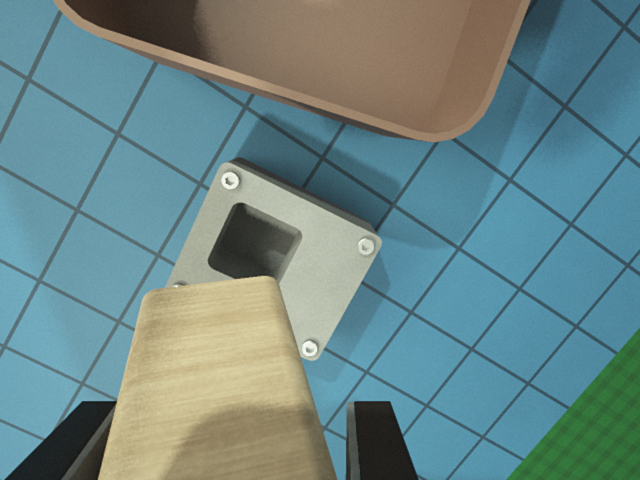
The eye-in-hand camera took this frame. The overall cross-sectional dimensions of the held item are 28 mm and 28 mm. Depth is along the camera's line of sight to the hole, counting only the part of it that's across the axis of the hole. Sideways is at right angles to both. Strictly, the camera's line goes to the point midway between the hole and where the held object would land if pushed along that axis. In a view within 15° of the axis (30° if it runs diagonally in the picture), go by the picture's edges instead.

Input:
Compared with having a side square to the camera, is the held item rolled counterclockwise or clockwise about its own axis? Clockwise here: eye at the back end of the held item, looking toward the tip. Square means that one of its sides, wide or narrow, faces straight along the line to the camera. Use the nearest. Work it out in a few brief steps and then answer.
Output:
Across its tip, its midline runs from x=157, y=342 to x=275, y=324
Square to the camera, that would run from x=156, y=339 to x=275, y=327
So it's rolled about 3° counterclockwise
Final answer: counterclockwise

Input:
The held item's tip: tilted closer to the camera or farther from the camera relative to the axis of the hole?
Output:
closer

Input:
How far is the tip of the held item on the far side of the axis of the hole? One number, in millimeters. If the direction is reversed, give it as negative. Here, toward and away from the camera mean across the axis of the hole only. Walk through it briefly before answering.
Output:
Tip at x=218, y=333, hole at x=255, y=249
Gap along the axis ≈ 64.0 mm
Pushed straight in, it lands at x=252, y=250
Its miss has a component of 2.1 px farther from the camera
Scale that way ≈ 2.55 px/mm
Offset = 2.1 / 2.55 = 0.8 mm
Final answer: 0.8

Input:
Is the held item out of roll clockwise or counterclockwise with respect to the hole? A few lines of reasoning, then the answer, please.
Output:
Across its tip, its midline runs from x=157, y=342 to x=275, y=324
Matched to the hole, that would run from x=160, y=318 to x=269, y=346
So it's rolled about 28° counterclockwise
Final answer: counterclockwise

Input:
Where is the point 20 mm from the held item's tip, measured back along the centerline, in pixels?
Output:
x=221, y=401

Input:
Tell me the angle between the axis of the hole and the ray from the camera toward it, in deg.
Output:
18

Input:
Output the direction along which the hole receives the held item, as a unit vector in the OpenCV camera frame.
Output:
[-0.06, -0.25, 0.97]

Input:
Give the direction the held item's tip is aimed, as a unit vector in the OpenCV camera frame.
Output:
[-0.26, -0.41, 0.87]

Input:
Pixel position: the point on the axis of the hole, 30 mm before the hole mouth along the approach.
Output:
x=243, y=277
